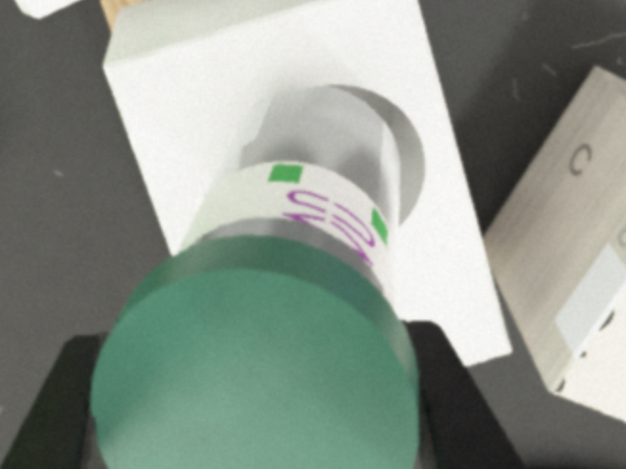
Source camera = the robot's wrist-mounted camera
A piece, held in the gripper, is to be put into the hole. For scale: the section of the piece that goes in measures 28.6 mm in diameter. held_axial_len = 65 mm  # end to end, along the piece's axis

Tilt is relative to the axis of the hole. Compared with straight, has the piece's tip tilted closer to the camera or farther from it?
Farther from the camera.

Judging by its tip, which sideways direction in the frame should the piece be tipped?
Left

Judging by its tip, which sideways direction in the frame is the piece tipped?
Right

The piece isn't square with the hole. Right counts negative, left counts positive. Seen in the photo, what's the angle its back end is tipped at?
10.7°

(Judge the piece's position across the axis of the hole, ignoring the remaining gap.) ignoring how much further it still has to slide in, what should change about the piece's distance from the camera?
make it farther

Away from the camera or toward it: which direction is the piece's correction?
Away from the camera.

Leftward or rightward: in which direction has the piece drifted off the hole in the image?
Leftward

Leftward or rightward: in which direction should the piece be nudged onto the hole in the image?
Rightward
